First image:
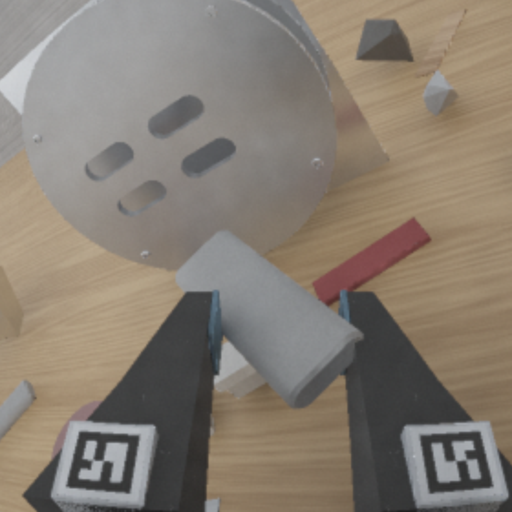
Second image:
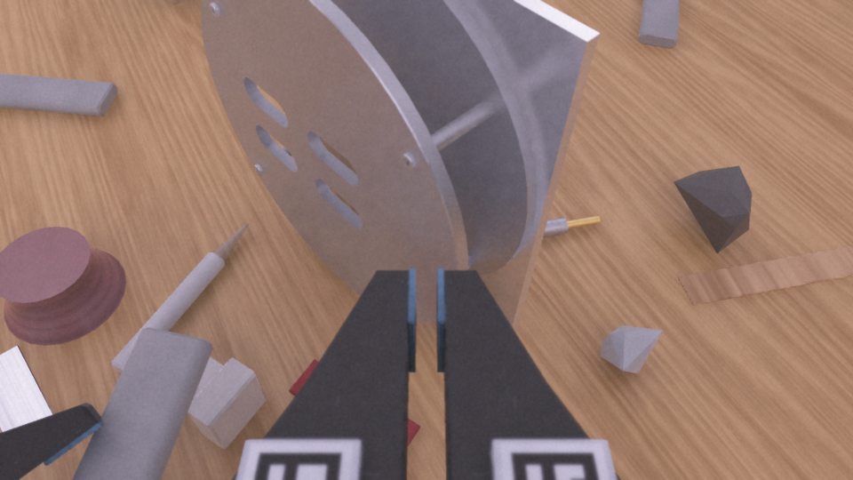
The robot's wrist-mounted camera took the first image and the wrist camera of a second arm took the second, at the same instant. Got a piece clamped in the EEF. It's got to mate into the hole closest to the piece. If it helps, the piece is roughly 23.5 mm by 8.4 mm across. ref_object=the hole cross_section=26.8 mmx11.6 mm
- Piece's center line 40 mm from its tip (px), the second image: [122, 467]
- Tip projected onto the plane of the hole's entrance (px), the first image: [224, 152]
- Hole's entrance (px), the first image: [208, 158]
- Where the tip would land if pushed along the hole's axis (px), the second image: [352, 217]

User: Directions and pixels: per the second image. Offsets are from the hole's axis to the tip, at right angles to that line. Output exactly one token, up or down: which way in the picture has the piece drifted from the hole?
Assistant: down

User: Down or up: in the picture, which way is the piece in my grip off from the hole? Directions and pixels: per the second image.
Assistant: down

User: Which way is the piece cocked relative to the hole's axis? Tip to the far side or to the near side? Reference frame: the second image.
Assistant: Far side

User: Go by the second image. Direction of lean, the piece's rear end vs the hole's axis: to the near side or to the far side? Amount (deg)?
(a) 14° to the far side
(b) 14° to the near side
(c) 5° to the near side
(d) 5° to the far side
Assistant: b
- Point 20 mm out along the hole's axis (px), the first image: [201, 182]
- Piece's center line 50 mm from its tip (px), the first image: [290, 337]
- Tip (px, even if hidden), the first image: [203, 257]

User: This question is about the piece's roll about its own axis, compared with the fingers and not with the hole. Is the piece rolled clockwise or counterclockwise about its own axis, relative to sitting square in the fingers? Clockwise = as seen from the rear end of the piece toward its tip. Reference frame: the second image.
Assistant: Counterclockwise
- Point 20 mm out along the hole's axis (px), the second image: [293, 232]
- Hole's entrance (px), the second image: [338, 203]
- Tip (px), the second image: [178, 336]

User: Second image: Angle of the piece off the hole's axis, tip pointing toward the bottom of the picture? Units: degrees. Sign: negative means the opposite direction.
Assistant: -32

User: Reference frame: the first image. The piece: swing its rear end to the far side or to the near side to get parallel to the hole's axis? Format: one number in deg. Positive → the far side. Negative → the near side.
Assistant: +21
